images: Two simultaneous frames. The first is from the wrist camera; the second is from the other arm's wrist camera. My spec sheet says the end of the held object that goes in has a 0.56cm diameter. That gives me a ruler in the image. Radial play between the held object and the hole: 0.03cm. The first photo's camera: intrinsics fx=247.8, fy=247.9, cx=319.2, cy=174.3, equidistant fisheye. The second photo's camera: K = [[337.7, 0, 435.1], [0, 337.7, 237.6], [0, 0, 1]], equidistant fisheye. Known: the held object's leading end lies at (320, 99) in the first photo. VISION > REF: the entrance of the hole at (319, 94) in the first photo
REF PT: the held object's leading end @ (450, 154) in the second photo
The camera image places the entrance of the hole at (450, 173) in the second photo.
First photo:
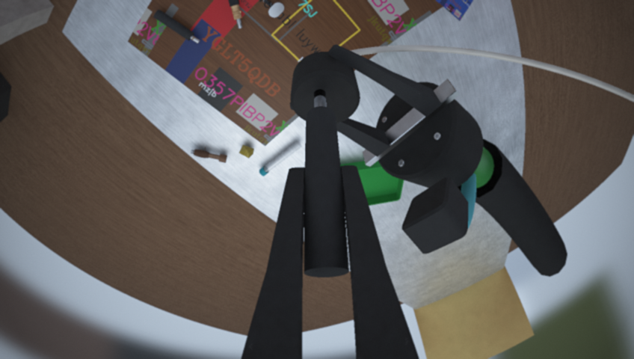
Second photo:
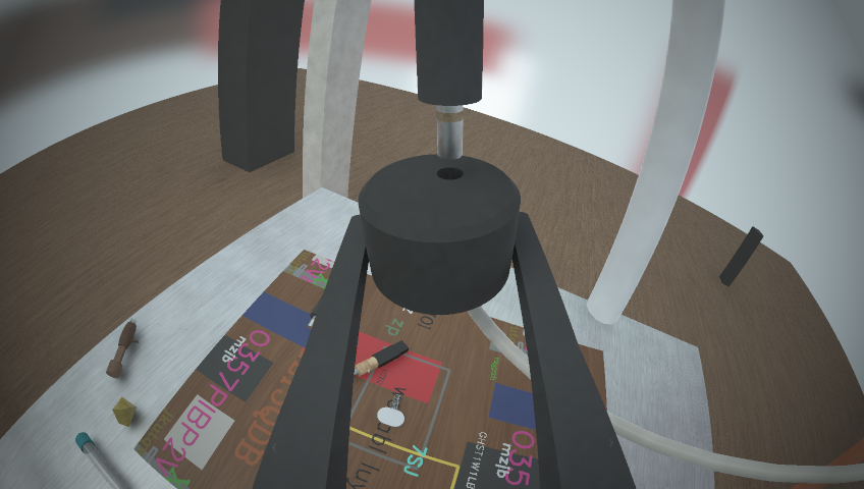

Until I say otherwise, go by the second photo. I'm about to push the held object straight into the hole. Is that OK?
Yes. It's lined up and straight, so guide it straight in.
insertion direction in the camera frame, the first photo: [-0.02, -0.81, 0.59]
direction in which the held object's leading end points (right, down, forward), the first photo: [-0.02, -0.81, 0.59]
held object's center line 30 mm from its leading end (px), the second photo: (449, 19)
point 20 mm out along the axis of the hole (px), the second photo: (449, 88)
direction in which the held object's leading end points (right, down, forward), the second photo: [0.02, 0.78, 0.62]
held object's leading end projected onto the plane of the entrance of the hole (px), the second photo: (450, 173)
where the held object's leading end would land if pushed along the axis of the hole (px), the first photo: (319, 94)
